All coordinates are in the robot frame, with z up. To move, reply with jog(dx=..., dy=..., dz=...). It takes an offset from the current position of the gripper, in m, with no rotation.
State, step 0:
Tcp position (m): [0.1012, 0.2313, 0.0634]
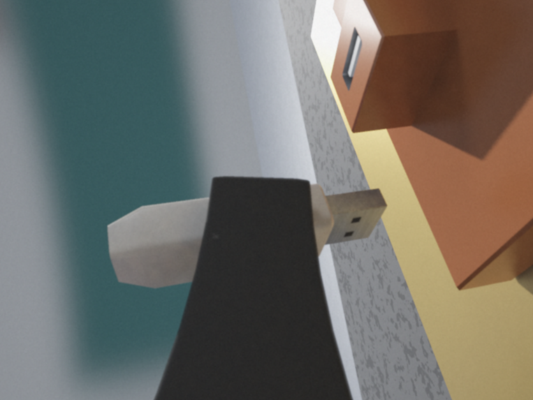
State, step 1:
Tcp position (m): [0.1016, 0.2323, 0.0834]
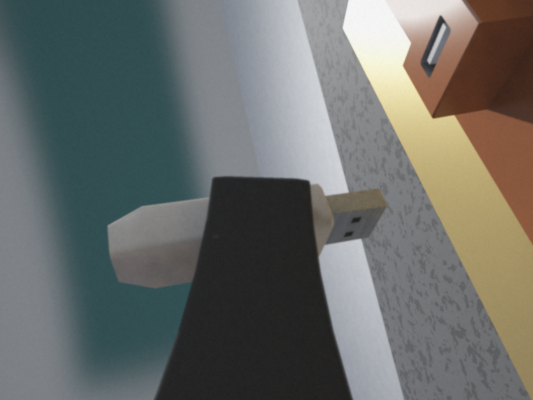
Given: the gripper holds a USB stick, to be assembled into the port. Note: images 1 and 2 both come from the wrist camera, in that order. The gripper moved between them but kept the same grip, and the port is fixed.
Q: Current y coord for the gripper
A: 0.2323

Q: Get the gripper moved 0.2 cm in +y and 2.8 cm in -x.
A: jog(dx=-0.0280, dy=0.0020, dz=0.0000)

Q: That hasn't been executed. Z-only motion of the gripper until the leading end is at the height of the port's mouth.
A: jog(dx=0.0000, dy=0.0000, dz=-0.0209)

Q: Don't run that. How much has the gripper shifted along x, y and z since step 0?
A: [0.0004, 0.0010, 0.0200]
